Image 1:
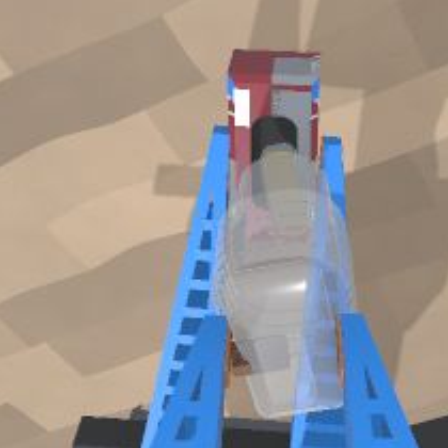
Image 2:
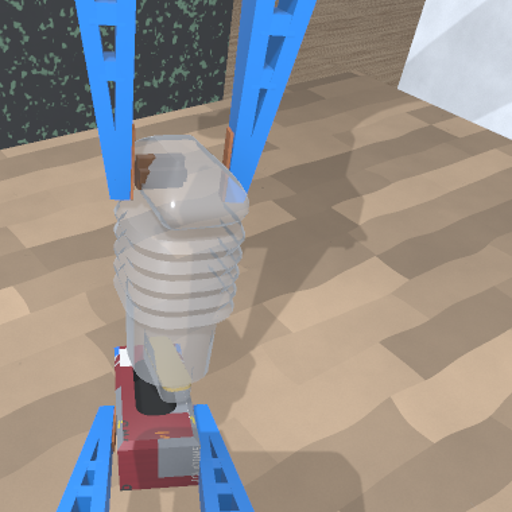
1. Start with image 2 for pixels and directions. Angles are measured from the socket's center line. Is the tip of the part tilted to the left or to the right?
The tip is tilted to the left.
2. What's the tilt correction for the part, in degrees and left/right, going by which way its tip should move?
3° right
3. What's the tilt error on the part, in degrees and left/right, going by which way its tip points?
3° left
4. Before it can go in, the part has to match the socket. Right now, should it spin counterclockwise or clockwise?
clockwise
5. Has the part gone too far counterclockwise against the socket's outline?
Yes
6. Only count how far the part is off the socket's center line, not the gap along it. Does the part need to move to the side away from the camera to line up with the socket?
Yes
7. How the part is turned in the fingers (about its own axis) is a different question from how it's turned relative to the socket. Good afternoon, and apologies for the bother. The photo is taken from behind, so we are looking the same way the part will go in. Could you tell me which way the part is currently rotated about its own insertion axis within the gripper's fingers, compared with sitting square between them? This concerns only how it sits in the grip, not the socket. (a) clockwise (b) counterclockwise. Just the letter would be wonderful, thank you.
b
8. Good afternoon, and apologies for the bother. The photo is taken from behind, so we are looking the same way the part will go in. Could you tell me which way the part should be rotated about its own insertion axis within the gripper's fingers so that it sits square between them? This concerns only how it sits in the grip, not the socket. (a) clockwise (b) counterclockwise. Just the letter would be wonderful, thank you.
a
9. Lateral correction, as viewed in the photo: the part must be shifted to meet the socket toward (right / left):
Left
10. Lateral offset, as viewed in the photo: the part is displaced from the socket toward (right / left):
Right
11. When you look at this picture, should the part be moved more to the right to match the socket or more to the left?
left
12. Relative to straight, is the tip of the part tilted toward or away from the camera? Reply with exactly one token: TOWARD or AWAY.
AWAY
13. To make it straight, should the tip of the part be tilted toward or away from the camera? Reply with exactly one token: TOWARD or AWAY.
TOWARD
